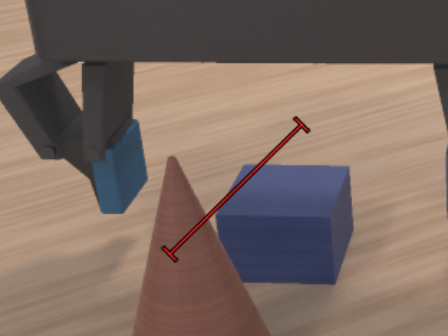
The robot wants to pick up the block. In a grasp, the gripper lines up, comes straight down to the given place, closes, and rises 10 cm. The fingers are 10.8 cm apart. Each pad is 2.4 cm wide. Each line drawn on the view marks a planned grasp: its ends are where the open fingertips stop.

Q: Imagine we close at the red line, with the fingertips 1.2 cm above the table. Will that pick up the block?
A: No
